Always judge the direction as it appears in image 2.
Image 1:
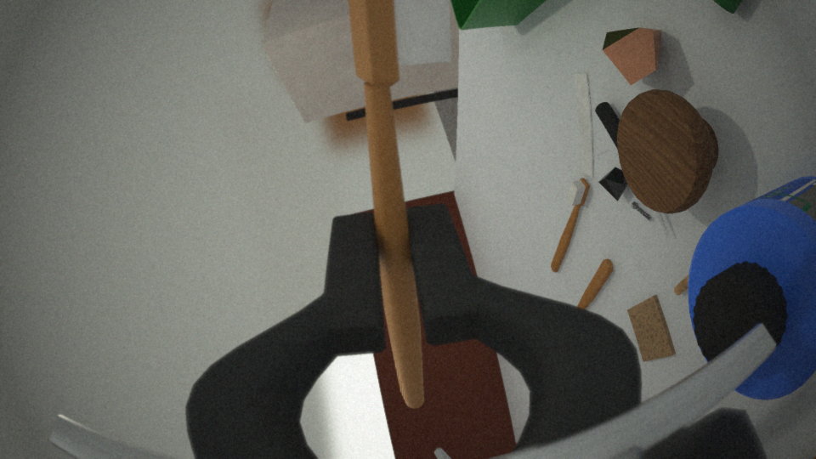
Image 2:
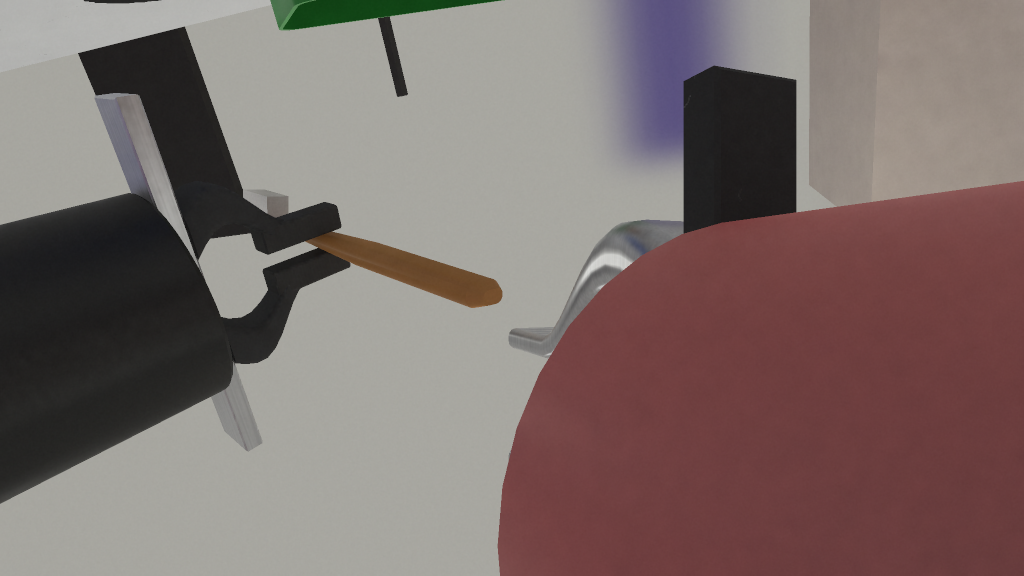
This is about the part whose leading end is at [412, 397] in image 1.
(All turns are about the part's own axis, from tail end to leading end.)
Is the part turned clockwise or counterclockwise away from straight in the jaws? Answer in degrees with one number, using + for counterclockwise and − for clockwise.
-15
